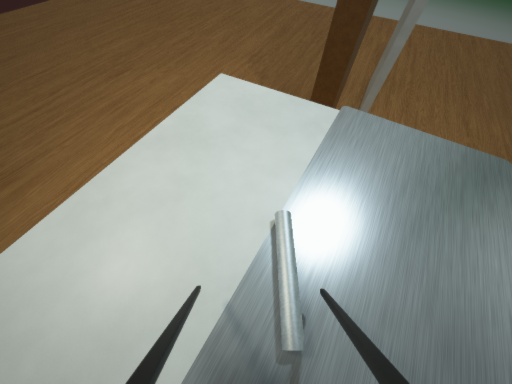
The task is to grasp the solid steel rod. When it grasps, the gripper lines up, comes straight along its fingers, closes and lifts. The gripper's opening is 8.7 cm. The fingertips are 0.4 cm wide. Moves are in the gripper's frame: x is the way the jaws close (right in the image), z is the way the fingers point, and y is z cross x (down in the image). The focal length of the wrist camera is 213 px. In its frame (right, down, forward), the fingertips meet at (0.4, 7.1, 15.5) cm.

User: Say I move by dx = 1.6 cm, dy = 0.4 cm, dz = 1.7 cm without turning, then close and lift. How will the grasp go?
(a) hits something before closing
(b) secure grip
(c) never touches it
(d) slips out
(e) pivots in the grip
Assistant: b

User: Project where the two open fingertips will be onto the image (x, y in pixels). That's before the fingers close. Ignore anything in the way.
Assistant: (225, 283) and (332, 286)

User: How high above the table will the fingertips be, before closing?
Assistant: 0.9 cm

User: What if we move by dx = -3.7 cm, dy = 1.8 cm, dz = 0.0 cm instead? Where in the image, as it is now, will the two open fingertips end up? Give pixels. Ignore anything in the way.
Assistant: (148, 311) and (268, 313)
